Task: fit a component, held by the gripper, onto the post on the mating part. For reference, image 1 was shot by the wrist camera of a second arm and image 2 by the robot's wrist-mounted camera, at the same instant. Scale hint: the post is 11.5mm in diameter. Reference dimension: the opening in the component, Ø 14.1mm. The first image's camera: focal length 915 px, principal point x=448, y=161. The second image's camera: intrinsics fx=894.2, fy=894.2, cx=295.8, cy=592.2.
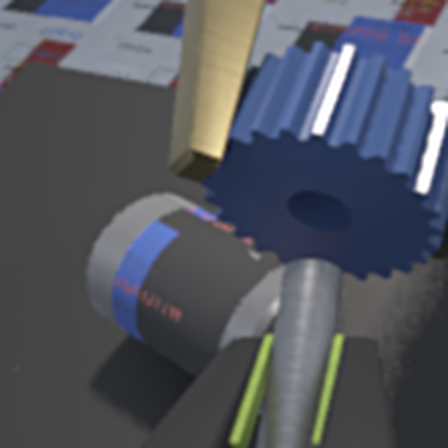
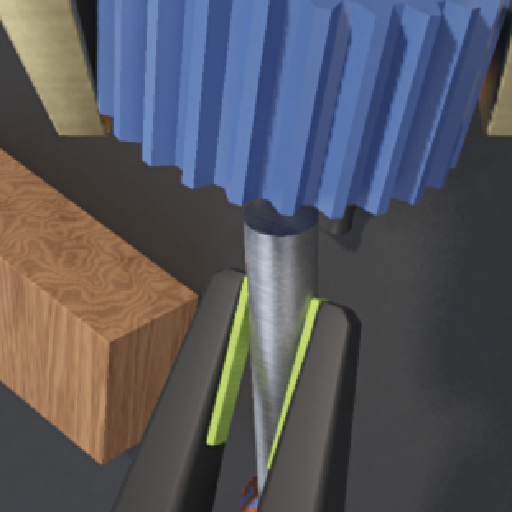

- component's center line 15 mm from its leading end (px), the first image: x=339, y=156
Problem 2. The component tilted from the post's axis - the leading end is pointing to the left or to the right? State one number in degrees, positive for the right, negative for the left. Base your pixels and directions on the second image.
-10
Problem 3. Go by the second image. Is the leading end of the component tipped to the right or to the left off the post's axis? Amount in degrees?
10° left
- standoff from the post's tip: 14.9 mm
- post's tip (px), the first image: x=313, y=273
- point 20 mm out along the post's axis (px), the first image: x=325, y=187
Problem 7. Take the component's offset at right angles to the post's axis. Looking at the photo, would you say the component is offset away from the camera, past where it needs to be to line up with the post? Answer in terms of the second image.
Yes
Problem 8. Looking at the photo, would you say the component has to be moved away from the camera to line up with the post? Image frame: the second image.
No
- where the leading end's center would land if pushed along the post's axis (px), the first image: x=311, y=277
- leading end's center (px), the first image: x=320, y=212
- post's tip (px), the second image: x=281, y=214
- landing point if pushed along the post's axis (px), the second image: x=283, y=208
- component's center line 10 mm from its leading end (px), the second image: x=293, y=31
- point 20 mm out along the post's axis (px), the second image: x=278, y=76
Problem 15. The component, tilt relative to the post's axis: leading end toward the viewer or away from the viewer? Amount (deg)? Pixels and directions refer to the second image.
1° away
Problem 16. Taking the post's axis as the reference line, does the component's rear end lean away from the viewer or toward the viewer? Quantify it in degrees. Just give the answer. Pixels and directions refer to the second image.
1° toward
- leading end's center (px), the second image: x=281, y=108
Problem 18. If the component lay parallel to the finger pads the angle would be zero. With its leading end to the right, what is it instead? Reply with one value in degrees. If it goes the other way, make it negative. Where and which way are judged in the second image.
-10
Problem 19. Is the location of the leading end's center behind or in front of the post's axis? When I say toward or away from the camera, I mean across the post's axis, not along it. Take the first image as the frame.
behind
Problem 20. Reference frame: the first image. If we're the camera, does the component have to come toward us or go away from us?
toward us
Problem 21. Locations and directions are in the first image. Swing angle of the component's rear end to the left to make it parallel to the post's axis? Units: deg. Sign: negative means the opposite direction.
10
